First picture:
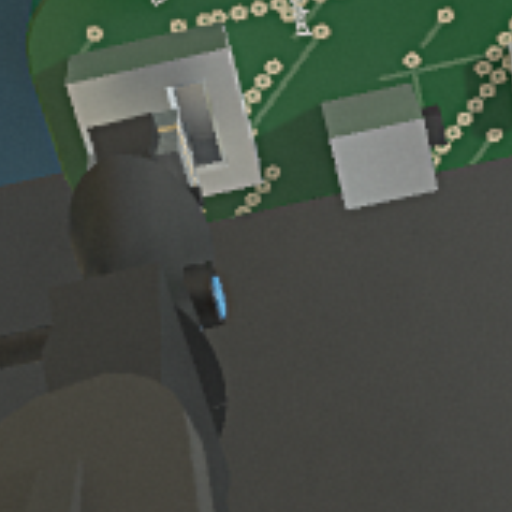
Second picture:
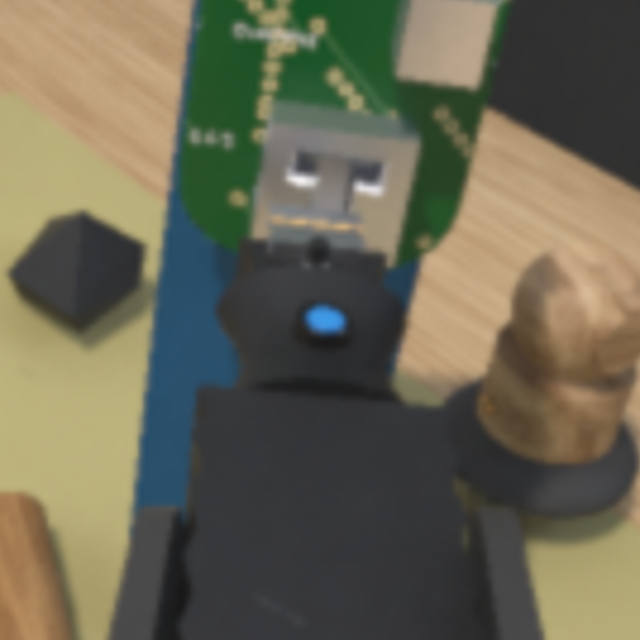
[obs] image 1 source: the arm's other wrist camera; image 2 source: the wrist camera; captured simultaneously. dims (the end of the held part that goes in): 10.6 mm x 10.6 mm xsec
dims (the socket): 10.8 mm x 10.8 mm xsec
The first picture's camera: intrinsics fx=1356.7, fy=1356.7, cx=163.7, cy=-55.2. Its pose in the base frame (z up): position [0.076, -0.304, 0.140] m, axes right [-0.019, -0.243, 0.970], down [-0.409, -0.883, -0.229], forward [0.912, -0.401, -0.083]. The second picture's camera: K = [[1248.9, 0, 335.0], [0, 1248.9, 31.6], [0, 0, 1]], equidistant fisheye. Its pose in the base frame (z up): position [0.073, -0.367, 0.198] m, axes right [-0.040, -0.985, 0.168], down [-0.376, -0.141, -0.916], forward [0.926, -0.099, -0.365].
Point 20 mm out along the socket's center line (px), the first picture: (170, 242)
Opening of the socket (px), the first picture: (166, 135)
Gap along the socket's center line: 8 mm
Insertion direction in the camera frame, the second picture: [-0.04, -0.38, 0.93]
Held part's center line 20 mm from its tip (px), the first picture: (142, 276)
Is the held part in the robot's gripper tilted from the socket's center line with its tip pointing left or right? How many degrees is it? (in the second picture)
0°
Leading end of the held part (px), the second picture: (309, 244)
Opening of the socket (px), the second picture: (333, 198)
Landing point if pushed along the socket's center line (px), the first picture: (141, 118)
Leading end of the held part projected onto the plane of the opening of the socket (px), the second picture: (308, 210)
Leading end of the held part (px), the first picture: (141, 158)
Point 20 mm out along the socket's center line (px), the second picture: (340, 288)
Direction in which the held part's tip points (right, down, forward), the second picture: [-0.04, -0.38, 0.93]
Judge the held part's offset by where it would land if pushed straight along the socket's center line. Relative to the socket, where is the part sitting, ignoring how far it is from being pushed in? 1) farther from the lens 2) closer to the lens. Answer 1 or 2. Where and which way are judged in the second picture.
1
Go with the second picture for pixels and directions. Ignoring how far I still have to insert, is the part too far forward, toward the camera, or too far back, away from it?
It's too far back.
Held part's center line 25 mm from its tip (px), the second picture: (315, 373)
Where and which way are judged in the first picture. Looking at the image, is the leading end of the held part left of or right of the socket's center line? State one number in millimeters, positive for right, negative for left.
-3
